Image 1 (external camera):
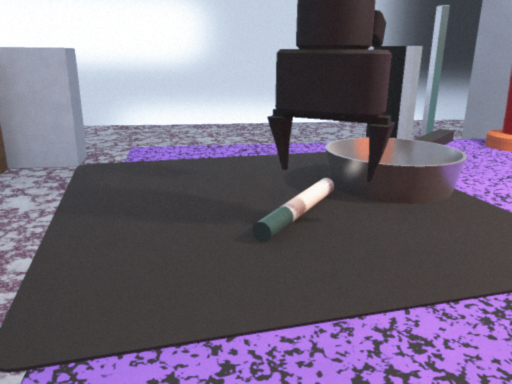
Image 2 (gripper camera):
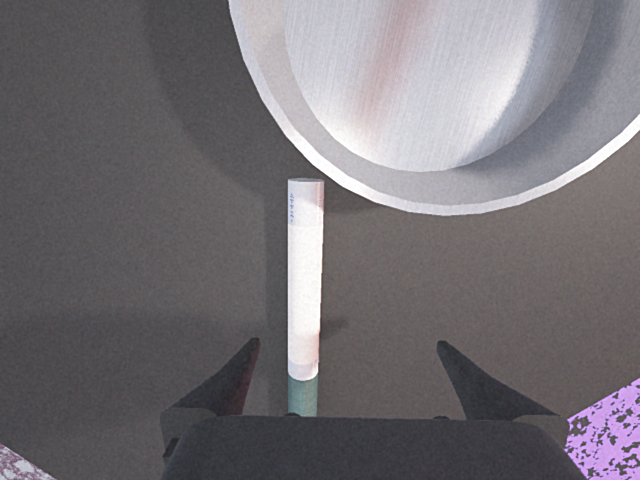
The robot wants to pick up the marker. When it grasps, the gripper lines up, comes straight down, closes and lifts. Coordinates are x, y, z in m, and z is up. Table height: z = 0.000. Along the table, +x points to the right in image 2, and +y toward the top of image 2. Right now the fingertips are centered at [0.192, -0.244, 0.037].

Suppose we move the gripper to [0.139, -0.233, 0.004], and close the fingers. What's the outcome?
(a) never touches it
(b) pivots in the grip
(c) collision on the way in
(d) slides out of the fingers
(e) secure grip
c

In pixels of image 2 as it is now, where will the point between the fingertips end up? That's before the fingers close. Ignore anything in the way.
[237, 283]

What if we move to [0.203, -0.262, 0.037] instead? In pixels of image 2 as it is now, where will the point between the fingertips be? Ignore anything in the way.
[372, 381]

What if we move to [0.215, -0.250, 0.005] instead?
[387, 315]

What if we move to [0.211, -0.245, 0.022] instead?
[386, 326]

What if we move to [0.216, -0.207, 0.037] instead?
[415, 258]
